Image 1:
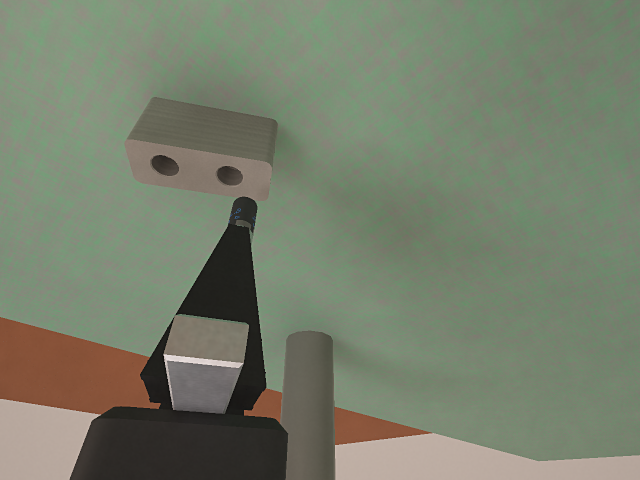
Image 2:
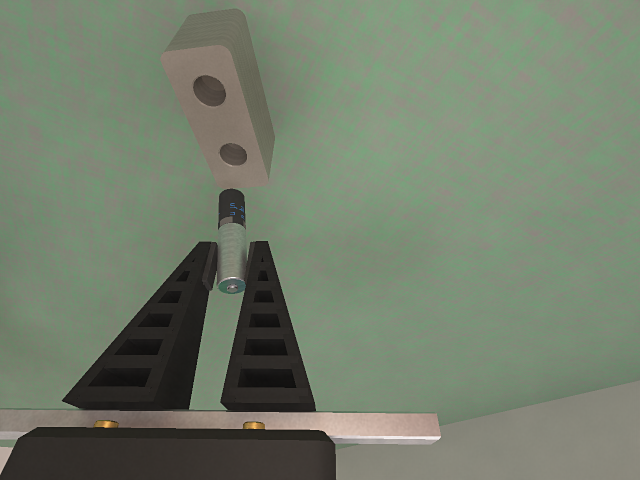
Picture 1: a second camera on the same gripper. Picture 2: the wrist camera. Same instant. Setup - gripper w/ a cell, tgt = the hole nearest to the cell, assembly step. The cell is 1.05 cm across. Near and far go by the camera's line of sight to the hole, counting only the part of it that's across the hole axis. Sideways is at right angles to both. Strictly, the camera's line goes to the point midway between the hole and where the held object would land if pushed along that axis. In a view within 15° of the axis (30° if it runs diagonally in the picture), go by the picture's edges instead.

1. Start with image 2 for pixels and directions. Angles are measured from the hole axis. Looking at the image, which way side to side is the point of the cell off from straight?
Left
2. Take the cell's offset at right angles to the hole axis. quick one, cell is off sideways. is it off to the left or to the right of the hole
to the right
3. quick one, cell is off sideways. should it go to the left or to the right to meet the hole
to the left
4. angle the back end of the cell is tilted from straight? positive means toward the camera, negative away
+4°
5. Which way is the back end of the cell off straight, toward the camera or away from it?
Toward the camera, by 4°.
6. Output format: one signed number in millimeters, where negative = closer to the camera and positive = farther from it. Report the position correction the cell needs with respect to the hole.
-8.6
